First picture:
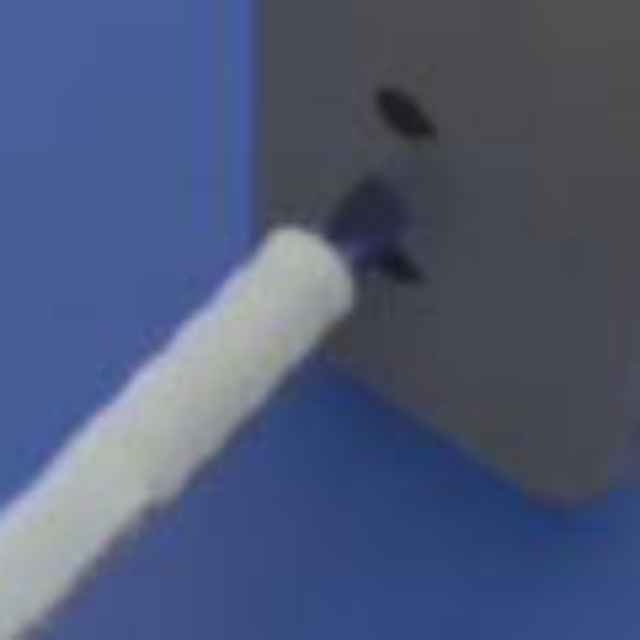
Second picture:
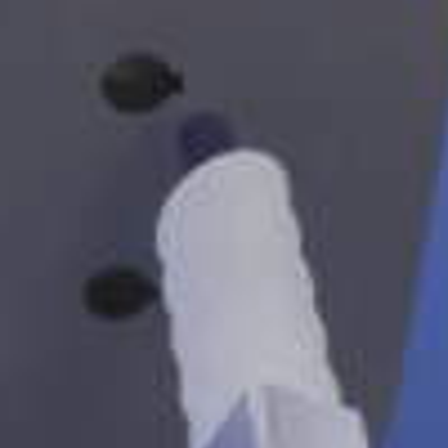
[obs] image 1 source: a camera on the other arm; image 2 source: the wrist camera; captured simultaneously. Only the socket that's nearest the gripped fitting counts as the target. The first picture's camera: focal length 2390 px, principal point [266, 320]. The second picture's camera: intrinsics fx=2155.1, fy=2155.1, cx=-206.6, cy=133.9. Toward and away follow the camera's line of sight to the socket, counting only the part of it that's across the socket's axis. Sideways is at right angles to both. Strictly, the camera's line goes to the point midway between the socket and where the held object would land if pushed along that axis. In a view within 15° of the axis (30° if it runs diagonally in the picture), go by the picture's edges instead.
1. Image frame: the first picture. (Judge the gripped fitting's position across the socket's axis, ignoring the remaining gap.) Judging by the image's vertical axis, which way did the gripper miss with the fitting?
Down
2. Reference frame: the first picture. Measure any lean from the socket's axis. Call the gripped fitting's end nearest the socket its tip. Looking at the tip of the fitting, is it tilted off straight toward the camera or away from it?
Toward
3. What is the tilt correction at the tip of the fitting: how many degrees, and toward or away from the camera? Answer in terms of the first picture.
5° away from the camera
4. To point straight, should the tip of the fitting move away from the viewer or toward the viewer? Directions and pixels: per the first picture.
away
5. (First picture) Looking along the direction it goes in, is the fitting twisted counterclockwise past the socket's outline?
No.
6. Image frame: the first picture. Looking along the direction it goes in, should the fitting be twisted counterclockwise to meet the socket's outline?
Yes.
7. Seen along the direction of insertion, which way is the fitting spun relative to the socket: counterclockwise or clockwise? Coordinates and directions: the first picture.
It's spun clockwise.
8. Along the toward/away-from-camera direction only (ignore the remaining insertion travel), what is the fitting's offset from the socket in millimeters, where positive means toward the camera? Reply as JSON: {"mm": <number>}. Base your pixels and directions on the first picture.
{"mm": 1.6}
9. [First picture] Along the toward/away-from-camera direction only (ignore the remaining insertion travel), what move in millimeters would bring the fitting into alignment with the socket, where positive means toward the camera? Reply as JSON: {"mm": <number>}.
{"mm": -1.6}
